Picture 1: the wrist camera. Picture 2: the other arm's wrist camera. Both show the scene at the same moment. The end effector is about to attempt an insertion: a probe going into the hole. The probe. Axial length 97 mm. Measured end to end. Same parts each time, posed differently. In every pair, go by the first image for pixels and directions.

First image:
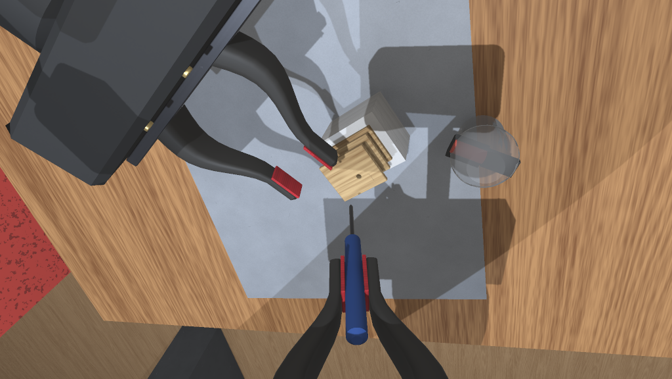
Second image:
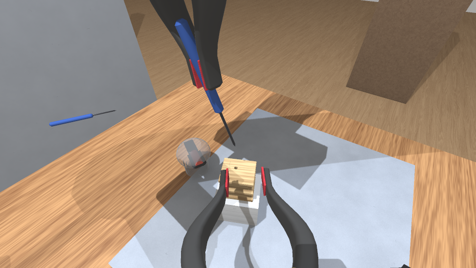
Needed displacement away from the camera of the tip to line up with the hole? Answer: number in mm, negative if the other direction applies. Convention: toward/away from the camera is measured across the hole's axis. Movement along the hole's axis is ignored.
-0.5
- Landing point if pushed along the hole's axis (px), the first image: x=360, y=177
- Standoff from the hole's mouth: 26.8 mm

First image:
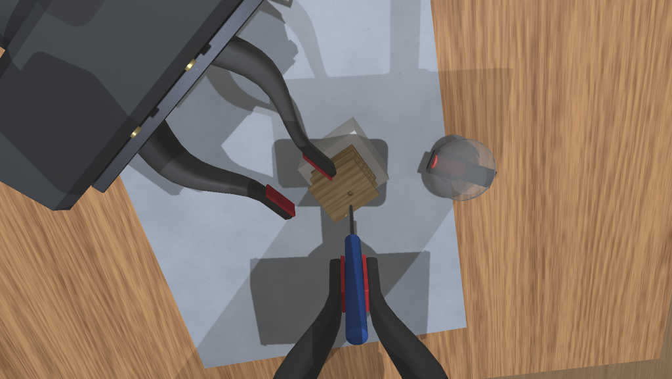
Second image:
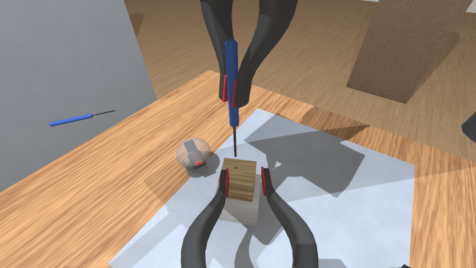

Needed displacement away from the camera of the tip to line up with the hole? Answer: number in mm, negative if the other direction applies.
0.0
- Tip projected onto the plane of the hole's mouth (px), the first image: x=350, y=193
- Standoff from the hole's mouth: 13.9 mm

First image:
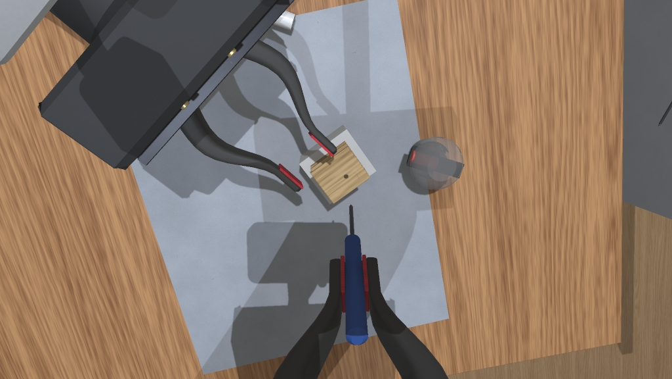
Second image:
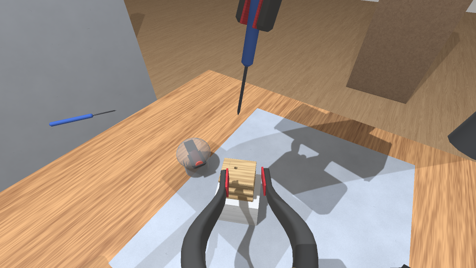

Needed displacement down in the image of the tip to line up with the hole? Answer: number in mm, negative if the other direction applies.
-1.6
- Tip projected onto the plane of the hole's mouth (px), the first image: x=342, y=179
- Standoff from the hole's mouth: 60.0 mm

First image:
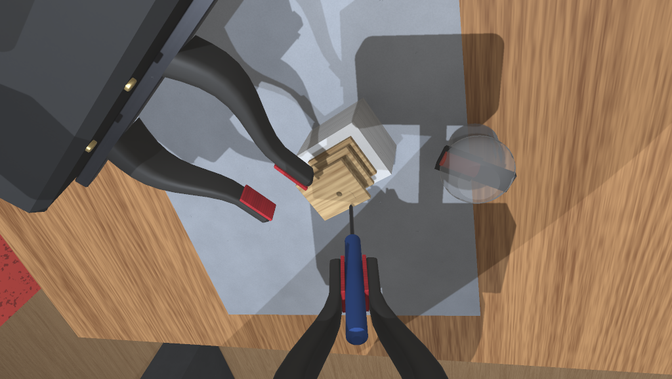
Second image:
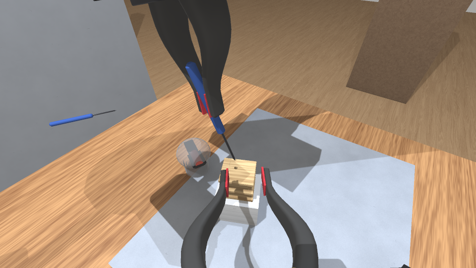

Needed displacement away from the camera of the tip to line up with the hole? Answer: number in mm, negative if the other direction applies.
-2.9
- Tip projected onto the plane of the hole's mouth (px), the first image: x=351, y=203
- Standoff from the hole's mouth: 1.1 mm

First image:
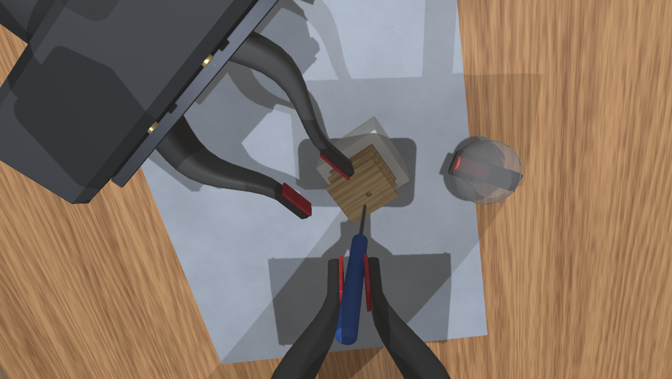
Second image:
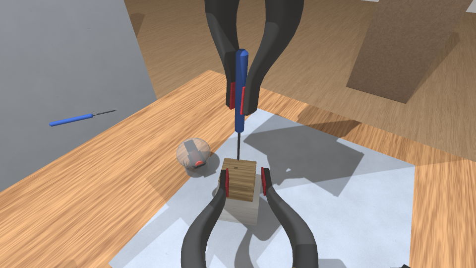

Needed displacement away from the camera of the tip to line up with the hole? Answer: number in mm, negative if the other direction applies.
-1.2
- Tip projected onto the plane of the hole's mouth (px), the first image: x=365, y=196
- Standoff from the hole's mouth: 9.9 mm
